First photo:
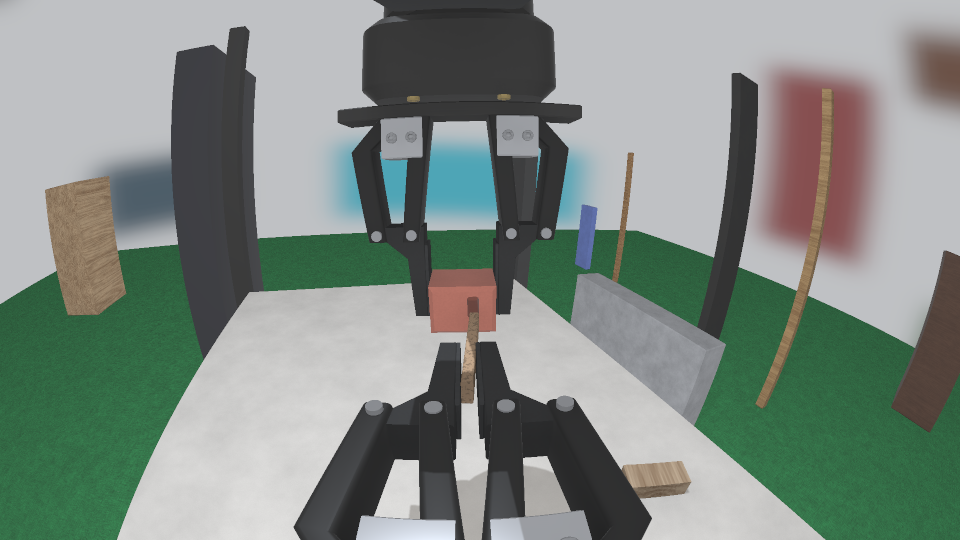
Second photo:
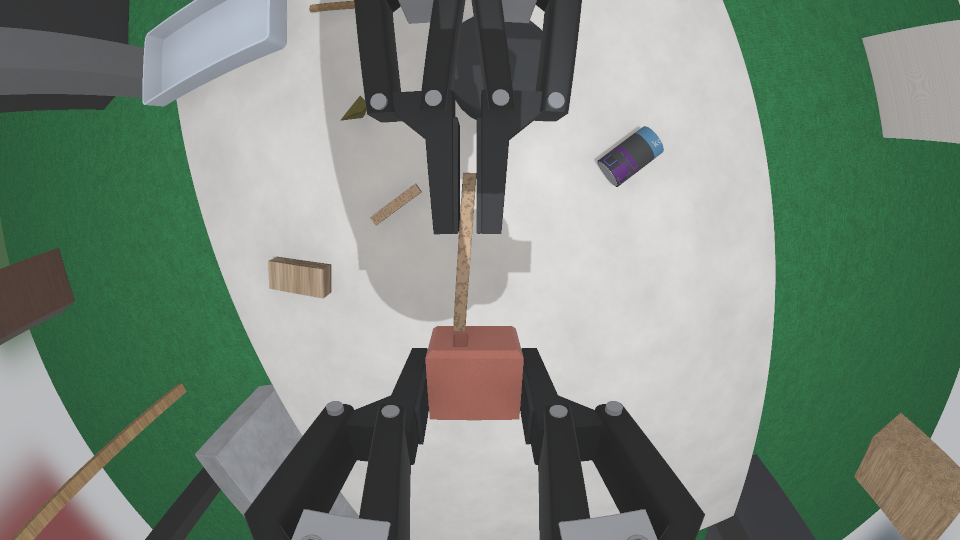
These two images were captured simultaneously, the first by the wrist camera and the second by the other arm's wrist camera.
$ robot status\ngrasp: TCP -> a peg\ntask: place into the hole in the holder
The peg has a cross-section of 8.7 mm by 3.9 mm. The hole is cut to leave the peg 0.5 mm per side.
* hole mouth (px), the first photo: [473, 307]
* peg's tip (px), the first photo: [474, 321]
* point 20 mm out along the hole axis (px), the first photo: [474, 329]
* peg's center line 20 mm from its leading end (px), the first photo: [471, 345]
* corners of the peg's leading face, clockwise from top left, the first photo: [469, 312], [478, 312], [478, 330], [469, 330]
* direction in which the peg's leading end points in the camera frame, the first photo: [0.05, -0.34, 0.94]
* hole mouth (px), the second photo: [460, 340]
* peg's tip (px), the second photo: [459, 325]
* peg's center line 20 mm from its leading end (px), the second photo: [463, 266]
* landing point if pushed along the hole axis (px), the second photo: [459, 332]
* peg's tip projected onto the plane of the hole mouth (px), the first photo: [474, 319]
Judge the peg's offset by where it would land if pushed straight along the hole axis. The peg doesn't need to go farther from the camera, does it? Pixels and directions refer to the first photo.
No, it doesn't.
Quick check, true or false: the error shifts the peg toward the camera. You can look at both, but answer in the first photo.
False
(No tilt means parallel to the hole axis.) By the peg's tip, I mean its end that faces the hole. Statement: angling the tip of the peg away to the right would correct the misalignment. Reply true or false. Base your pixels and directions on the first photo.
false
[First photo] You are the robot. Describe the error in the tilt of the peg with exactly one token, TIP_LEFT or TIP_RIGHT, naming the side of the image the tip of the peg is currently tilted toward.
TIP_RIGHT
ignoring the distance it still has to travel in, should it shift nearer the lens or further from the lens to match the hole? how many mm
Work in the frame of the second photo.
nearer the lens, 6 mm
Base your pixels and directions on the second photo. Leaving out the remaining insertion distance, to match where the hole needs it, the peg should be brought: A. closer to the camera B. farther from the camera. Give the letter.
A
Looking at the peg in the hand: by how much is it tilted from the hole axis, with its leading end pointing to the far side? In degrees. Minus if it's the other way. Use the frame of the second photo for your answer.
0
